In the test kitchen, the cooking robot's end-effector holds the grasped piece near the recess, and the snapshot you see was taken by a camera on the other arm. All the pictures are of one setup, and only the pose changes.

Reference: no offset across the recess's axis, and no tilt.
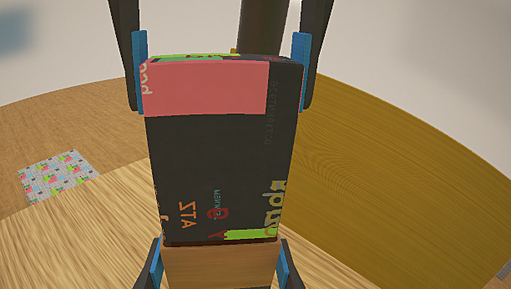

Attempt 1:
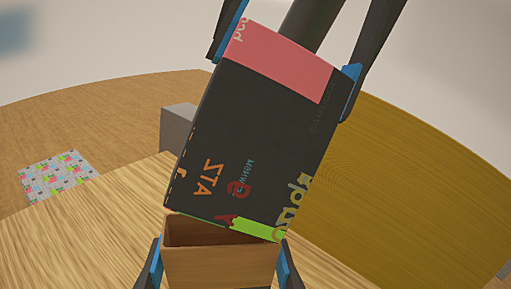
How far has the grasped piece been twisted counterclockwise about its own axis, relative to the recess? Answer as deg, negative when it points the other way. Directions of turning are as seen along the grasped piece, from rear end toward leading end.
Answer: 0

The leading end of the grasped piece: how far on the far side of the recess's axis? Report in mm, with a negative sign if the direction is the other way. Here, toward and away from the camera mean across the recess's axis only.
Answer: -7.2

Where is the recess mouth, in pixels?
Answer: (219, 227)

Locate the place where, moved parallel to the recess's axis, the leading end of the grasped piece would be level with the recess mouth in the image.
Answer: (221, 239)

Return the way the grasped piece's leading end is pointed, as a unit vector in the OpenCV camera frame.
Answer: [-0.39, 0.88, 0.26]

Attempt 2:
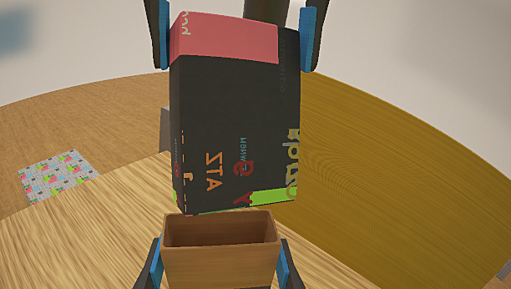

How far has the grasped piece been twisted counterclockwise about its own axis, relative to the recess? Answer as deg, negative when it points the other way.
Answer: 18

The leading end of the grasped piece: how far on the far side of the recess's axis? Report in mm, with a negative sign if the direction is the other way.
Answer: -0.6

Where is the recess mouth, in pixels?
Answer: (219, 227)

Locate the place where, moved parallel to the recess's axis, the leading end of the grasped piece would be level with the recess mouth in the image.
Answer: (234, 229)

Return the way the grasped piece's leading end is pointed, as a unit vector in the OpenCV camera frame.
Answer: [0.00, 0.95, 0.30]

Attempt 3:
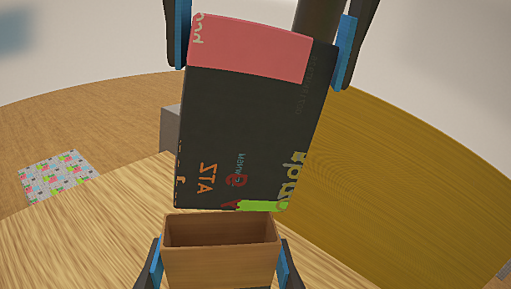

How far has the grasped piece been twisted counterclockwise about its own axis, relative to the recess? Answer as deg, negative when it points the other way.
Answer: 4

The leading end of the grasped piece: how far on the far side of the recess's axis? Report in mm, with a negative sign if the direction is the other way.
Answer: 6.1

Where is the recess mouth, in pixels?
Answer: (219, 227)

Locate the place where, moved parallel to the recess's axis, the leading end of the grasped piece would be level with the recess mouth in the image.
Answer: (228, 219)

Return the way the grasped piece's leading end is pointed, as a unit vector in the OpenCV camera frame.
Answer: [-0.18, 0.79, 0.59]

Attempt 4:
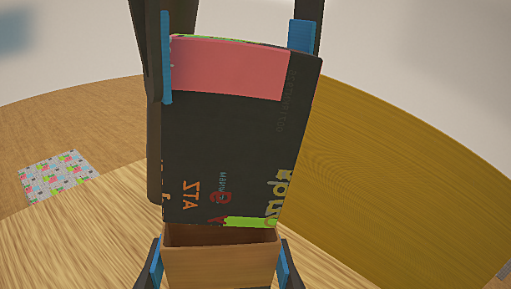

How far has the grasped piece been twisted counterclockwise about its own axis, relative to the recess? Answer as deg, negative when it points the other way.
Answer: -2

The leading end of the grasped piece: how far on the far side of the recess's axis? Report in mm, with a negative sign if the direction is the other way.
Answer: 3.3

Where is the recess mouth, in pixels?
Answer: (219, 227)

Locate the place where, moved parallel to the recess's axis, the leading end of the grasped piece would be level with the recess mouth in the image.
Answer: (219, 222)

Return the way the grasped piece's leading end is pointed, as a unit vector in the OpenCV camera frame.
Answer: [-0.13, 0.78, 0.61]

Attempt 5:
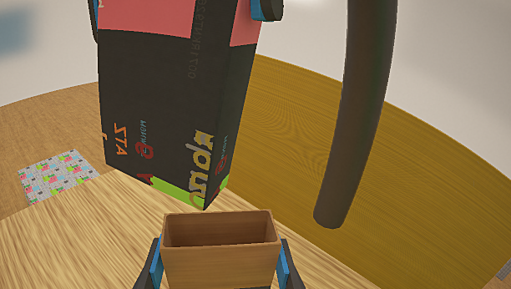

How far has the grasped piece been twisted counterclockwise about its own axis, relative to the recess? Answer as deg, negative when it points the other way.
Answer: -30

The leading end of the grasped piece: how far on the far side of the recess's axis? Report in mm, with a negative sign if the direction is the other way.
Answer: 5.1

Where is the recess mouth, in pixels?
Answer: (219, 227)

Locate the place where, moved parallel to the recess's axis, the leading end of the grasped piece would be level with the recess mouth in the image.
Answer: (170, 224)

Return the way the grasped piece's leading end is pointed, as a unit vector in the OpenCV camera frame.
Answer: [-0.17, 0.73, 0.66]

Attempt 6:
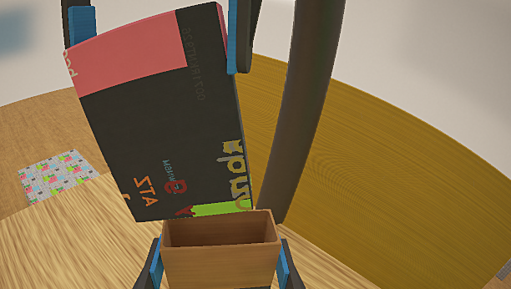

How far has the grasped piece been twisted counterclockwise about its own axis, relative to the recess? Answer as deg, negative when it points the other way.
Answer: -7

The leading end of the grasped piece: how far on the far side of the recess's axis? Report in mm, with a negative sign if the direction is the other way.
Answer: -0.3

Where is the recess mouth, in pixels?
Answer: (219, 227)

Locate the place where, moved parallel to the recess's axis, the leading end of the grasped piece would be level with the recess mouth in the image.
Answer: (196, 229)

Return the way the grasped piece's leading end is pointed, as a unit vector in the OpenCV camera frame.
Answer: [0.17, 0.76, 0.63]

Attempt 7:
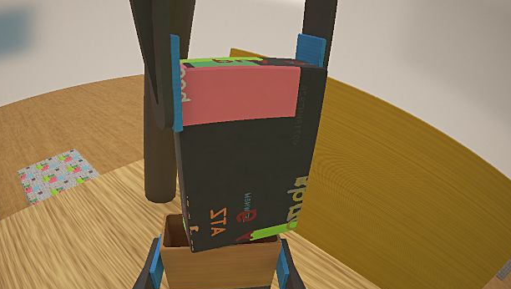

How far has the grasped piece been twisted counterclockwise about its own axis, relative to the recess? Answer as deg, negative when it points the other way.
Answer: 12

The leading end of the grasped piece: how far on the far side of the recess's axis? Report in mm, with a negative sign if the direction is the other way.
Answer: 0.6

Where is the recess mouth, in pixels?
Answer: (219, 227)

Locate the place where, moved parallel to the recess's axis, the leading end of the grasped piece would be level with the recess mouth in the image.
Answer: (239, 227)

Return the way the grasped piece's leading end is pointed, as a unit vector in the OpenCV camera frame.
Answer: [-0.02, 0.78, 0.62]
